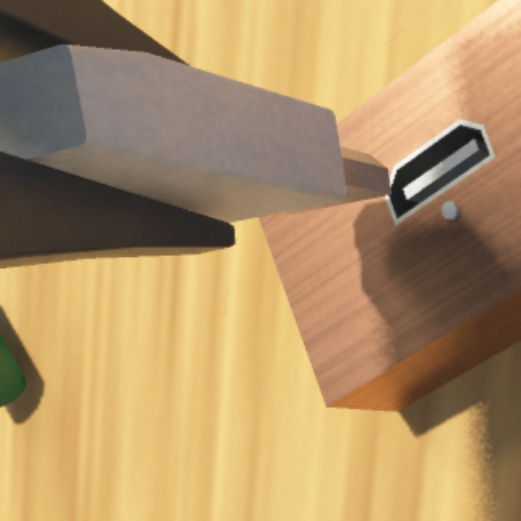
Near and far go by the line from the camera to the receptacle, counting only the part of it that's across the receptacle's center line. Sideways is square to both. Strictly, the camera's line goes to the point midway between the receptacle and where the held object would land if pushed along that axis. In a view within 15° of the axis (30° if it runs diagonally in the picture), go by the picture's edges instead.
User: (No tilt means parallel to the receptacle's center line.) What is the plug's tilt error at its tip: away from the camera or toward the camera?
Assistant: The tip is off by 5.1° away from the camera.

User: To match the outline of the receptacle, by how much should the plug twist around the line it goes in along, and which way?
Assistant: Anticlockwise, 19.0°.

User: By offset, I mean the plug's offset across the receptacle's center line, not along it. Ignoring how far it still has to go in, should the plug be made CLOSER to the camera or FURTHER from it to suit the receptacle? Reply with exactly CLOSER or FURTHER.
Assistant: CLOSER

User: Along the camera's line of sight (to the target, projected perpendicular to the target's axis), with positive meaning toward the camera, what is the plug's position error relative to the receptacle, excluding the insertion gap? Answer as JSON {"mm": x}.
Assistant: {"mm": -6}

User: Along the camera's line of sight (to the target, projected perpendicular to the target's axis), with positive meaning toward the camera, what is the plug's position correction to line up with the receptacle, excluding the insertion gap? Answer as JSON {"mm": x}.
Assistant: {"mm": 6}

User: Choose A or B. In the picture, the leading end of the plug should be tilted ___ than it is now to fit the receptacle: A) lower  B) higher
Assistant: A

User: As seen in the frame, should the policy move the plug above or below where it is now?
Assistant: Above

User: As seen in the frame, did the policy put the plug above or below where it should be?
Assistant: Below
